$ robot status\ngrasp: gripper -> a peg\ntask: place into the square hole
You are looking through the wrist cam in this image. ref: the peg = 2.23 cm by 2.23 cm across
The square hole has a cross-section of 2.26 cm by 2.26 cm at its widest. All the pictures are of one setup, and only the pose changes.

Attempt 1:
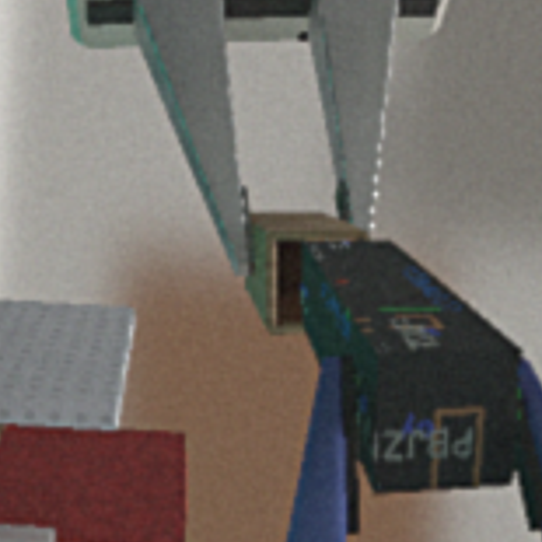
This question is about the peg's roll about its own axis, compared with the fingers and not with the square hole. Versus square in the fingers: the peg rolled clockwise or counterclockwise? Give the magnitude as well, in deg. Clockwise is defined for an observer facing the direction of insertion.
clockwise, 1 degree
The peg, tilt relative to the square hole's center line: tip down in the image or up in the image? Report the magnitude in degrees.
up, 4 degrees
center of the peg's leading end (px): x=345, y=282
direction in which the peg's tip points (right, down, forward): [-0.13, -0.26, 0.96]

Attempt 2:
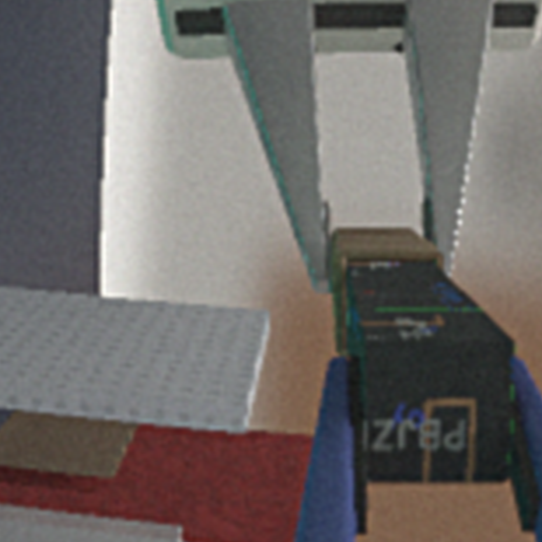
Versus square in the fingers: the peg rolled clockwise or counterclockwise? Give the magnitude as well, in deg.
0 degrees
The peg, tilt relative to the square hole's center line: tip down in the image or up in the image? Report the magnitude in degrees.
0 degrees
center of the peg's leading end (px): x=390, y=305
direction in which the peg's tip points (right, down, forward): [0.00, -0.19, 0.98]

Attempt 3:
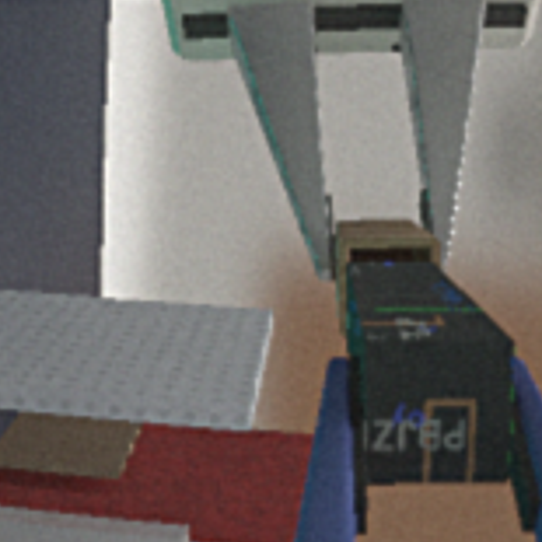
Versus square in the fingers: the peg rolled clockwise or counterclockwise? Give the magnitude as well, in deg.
0 degrees
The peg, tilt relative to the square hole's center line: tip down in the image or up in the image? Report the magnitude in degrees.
0 degrees
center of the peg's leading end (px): x=390, y=305
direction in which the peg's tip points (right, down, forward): [0.00, -0.19, 0.98]

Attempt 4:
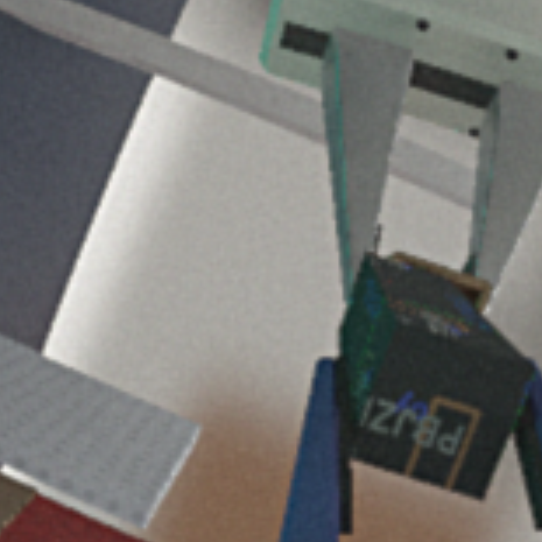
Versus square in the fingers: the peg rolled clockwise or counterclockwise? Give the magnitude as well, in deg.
clockwise, 19 degrees
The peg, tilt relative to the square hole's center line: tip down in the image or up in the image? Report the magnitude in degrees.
up, 9 degrees
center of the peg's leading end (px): x=392, y=305
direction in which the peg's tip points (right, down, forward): [0.00, -0.19, 0.98]

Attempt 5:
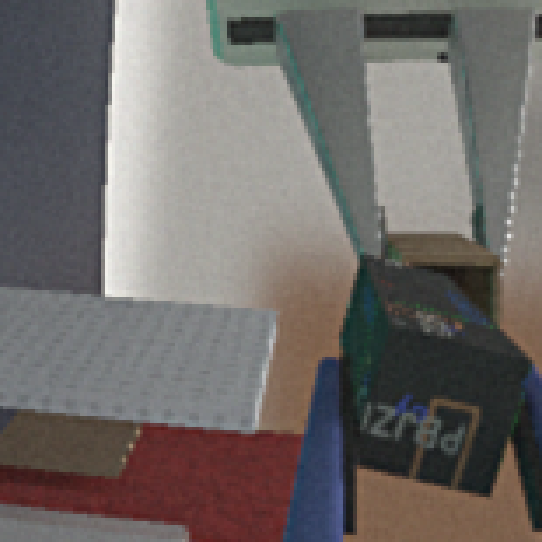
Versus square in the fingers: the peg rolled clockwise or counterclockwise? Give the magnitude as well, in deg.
clockwise, 15 degrees
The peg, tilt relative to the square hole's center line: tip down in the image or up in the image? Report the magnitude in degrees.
0 degrees
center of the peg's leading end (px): x=392, y=305
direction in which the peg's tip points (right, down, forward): [0.00, -0.19, 0.98]

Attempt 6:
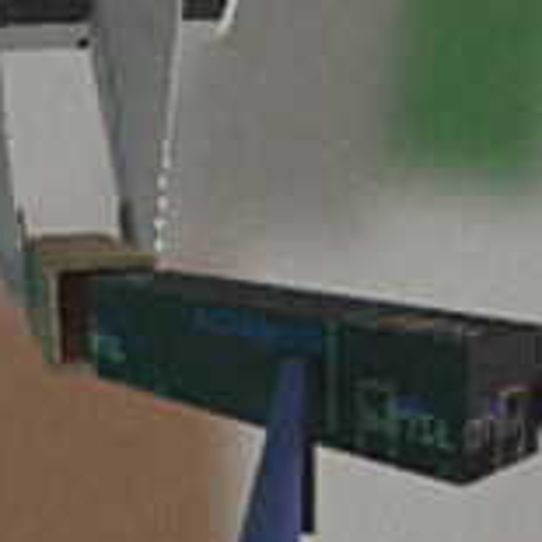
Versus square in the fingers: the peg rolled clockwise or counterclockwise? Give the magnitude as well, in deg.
0 degrees
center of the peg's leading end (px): x=130, y=321
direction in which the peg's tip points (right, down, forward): [-0.72, -0.14, 0.68]
